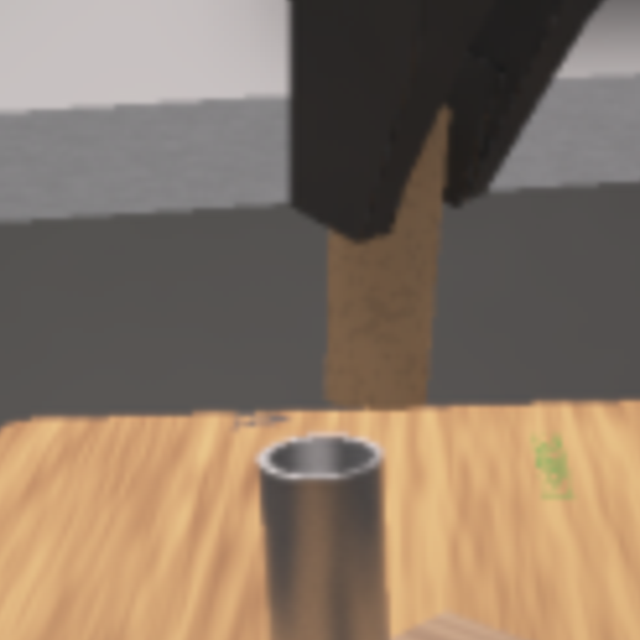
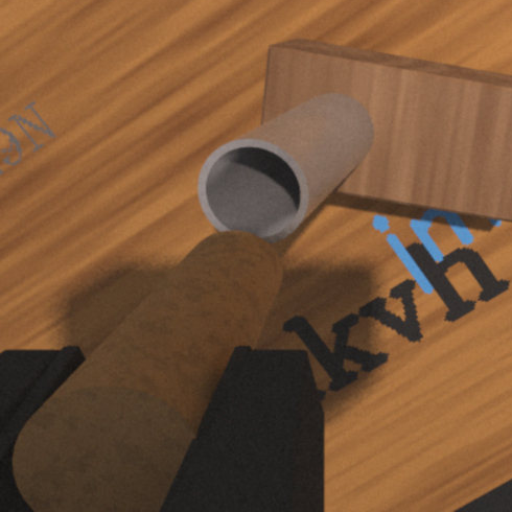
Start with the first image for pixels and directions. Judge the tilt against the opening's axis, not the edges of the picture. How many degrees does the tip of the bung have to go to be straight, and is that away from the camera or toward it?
7.1°, away from the camera

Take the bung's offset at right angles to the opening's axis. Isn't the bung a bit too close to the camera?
Yes

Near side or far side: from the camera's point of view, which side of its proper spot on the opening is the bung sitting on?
Near side

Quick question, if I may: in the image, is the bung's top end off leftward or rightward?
It is off 5.3° rightward.

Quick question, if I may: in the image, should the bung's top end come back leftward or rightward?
It should come back 5.3° leftward.

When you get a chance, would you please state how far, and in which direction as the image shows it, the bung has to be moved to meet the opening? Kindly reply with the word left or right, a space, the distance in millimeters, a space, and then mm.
left 8 mm

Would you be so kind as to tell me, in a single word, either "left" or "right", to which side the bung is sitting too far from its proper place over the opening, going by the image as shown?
right
